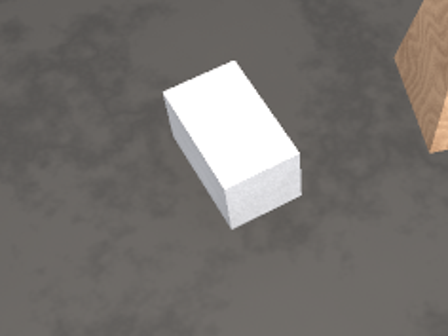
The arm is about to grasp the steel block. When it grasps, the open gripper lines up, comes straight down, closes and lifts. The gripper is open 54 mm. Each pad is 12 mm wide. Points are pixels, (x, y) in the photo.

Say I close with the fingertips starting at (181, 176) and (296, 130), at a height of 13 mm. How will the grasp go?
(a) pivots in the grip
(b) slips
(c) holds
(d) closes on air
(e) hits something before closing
c
